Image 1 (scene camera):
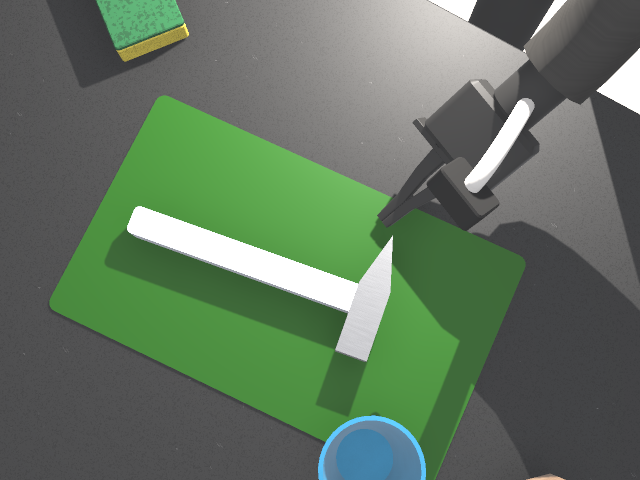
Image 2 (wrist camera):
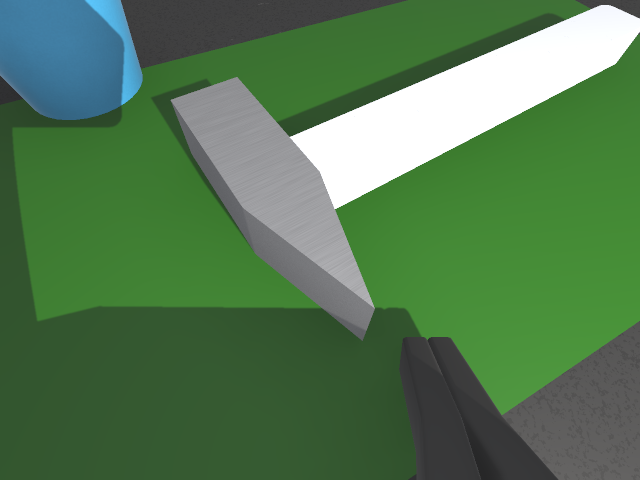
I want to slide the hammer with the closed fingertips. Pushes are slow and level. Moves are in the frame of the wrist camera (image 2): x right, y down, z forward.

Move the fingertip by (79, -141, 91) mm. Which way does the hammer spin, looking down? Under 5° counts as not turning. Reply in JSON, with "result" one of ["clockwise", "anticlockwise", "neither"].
{"result": "anticlockwise"}
